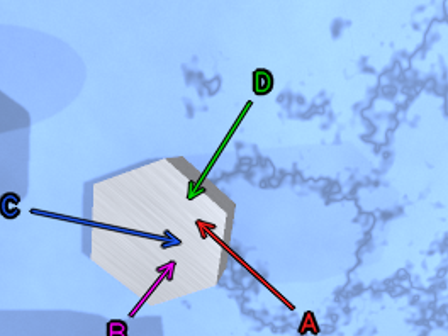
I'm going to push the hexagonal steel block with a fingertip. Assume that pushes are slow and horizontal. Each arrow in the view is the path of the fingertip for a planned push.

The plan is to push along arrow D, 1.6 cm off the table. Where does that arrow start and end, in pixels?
From (250, 102) to (189, 197)

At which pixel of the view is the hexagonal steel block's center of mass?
(166, 230)

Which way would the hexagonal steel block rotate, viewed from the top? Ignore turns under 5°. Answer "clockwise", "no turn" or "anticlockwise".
no turn
